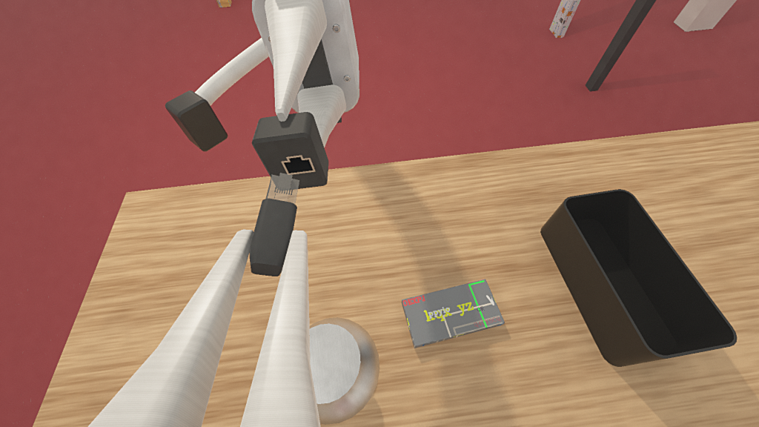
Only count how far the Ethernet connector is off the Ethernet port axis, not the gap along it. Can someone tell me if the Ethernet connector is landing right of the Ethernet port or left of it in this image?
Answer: It's landing left of it.

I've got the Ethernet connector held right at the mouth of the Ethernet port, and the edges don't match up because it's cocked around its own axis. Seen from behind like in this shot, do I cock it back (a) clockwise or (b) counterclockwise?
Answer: b

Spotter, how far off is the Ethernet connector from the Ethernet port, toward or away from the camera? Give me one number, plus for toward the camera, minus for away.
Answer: +4.3 mm
